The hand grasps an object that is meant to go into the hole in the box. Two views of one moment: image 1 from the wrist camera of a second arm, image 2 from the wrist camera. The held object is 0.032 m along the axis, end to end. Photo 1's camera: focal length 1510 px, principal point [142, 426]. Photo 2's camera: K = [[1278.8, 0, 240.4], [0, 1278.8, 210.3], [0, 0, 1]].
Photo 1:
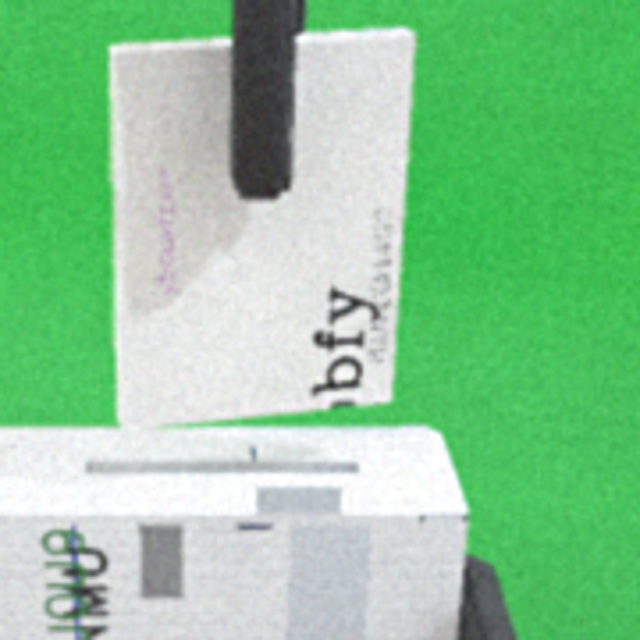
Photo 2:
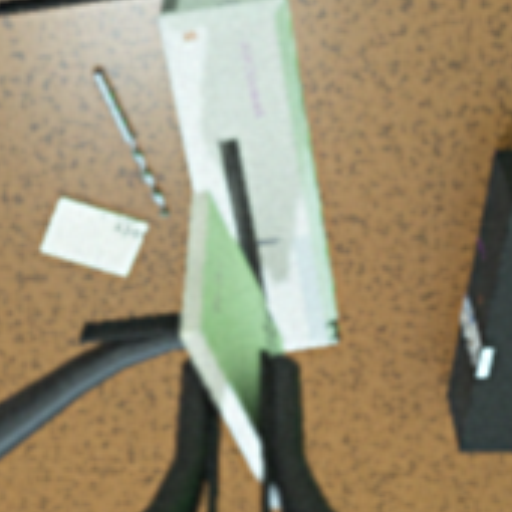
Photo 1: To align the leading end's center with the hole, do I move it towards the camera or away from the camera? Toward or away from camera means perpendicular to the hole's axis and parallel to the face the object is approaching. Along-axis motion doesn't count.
Away

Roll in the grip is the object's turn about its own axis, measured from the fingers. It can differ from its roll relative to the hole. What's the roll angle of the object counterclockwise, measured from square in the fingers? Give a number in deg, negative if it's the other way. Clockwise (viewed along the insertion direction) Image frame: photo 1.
24

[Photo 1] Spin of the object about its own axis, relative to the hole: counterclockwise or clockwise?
Counterclockwise

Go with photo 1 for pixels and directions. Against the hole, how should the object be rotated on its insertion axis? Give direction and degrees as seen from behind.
Clockwise 14°

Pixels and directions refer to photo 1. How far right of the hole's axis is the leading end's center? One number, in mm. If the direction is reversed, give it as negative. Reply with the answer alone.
2.9

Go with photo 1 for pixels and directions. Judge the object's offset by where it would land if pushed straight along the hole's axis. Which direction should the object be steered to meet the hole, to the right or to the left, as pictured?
It should be steered to the left.

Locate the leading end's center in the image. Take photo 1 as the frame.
[255, 412]

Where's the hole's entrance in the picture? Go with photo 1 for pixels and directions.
[221, 467]

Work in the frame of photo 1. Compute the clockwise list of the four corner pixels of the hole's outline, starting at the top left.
[85, 460], [358, 460], [361, 474], [83, 474]

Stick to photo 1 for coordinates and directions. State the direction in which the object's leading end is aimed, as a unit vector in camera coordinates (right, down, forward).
[0.01, 0.90, 0.44]

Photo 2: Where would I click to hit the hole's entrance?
[244, 224]

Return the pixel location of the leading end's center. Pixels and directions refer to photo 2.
[240, 267]

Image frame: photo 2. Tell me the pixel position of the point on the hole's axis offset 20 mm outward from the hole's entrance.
[243, 307]

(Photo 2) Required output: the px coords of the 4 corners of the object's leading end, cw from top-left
[192, 192], [208, 186], [284, 338], [269, 344]

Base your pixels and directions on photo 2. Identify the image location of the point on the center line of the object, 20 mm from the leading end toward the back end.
[239, 357]

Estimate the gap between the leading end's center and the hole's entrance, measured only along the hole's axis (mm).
5.9

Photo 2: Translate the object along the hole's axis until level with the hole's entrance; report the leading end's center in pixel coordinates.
[240, 245]

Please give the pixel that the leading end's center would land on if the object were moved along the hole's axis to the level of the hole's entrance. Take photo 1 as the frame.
[254, 472]
